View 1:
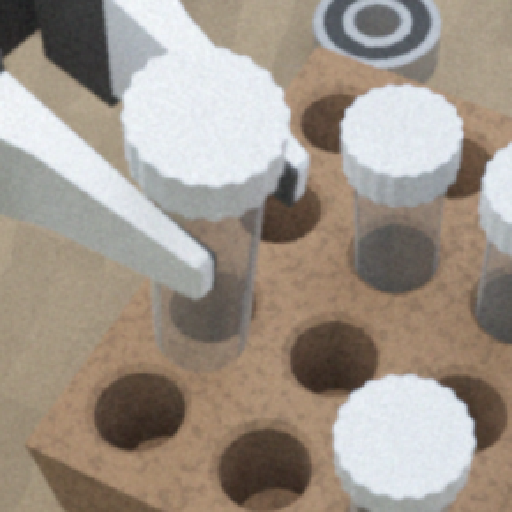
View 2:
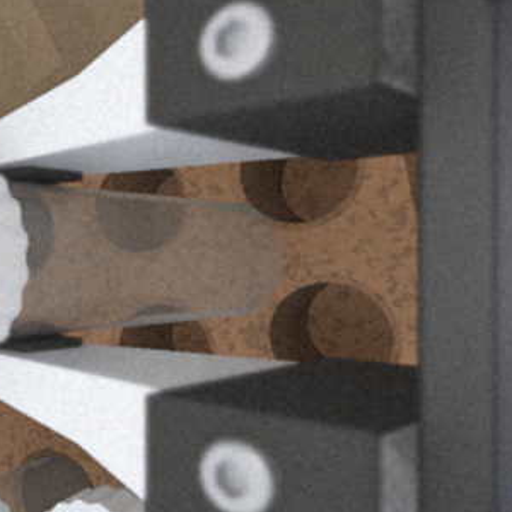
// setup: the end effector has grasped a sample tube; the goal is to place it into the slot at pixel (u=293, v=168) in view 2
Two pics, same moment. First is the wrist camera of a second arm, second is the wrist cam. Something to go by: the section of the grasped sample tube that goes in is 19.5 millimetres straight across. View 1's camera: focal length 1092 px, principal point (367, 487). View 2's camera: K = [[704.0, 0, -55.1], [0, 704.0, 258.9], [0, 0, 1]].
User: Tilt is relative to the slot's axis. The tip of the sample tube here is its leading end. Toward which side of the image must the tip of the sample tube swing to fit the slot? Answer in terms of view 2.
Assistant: Left
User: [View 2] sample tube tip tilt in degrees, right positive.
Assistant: 11.5
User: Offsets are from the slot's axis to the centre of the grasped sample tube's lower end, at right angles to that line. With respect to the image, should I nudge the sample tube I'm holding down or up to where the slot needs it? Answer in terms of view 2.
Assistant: up
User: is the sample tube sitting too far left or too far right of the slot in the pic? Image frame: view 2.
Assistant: too far left
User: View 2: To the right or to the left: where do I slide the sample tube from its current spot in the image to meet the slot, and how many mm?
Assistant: To the right, 6 mm
